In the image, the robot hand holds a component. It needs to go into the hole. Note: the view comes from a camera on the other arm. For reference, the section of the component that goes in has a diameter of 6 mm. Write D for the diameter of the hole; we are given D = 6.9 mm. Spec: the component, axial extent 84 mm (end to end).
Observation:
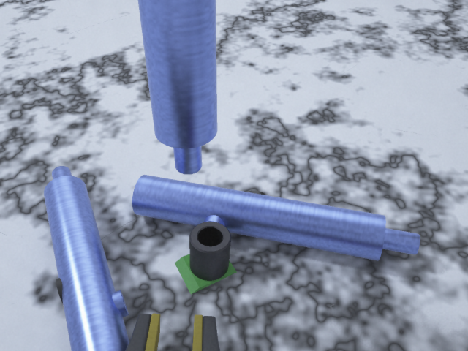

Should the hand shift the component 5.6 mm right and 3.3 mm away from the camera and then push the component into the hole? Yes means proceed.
No. Swing the component's tail end 3° right, pivoting on its tip. Then make that move, and guide it straight in.
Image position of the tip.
[188, 166]
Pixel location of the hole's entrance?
[210, 235]
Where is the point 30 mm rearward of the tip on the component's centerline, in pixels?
[179, 36]
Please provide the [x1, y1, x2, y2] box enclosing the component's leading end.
[175, 158, 202, 174]
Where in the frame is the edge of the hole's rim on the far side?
[210, 226]
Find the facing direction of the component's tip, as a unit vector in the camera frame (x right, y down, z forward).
[-0.01, 0.76, 0.65]
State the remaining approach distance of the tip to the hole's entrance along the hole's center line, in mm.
27.5 mm
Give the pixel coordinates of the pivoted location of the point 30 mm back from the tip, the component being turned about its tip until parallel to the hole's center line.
[187, 37]
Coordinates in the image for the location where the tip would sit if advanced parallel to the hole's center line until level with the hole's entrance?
[189, 245]
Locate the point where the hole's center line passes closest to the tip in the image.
[213, 157]
